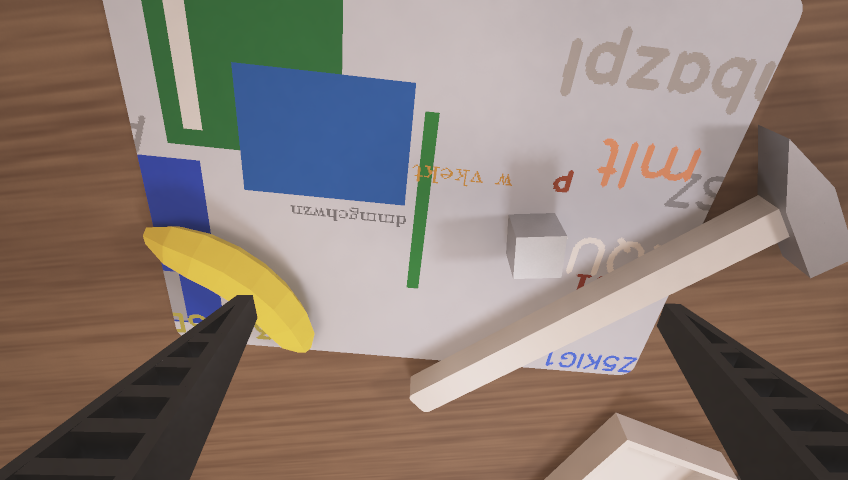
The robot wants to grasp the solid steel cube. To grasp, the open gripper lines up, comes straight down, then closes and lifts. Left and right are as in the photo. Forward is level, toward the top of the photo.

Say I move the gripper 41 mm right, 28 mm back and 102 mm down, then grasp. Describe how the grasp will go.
It's held firmly, and lifts cleanly.

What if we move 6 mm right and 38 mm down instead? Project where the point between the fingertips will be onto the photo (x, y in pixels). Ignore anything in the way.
[469, 237]

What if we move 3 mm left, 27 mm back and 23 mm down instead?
[443, 329]

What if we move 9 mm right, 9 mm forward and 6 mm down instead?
[492, 271]

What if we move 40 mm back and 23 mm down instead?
[450, 358]
